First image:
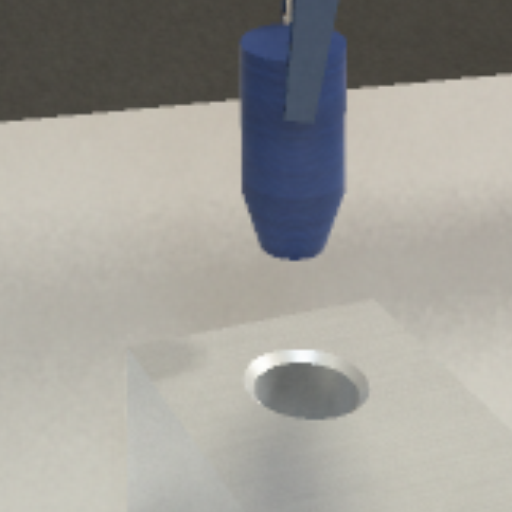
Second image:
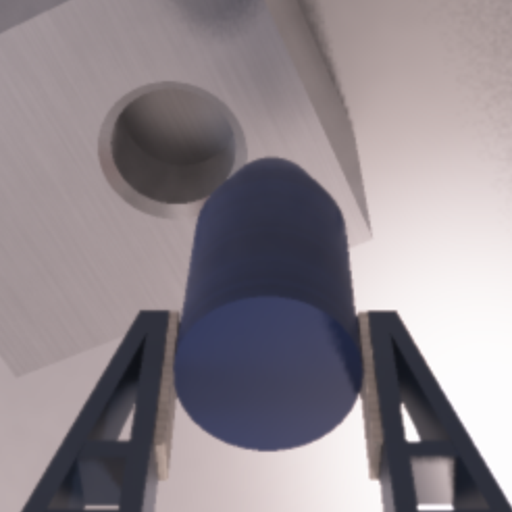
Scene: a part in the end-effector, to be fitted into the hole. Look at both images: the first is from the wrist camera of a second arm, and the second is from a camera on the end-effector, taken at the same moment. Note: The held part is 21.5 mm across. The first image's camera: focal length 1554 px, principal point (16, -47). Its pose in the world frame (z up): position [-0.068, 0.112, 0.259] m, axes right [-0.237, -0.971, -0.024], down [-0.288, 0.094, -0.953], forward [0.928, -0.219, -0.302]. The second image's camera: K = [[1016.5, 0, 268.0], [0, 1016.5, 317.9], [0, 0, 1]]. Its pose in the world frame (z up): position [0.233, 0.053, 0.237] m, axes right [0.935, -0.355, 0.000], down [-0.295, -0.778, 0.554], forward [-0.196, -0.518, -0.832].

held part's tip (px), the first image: (292, 244)
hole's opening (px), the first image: (306, 383)
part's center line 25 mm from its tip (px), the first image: (292, 137)
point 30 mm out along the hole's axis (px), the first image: (311, 254)
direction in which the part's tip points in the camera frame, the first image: [0.05, 0.95, 0.31]
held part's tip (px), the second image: (271, 199)
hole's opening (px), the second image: (172, 153)
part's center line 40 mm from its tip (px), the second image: (268, 346)
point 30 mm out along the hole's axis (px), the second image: (156, 238)
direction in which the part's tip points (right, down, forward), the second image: [0.01, -0.53, 0.85]
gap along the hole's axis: 23.0 mm
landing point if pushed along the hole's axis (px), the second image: (271, 137)
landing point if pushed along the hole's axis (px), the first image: (289, 338)

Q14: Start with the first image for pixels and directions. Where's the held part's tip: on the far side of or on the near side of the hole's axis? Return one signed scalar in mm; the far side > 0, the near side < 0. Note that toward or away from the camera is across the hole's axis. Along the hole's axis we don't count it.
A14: +16.8

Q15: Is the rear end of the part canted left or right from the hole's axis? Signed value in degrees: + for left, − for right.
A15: +1

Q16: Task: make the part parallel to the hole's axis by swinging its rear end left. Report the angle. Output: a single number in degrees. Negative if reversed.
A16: -1

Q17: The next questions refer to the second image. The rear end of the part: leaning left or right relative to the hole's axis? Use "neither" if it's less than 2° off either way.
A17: neither
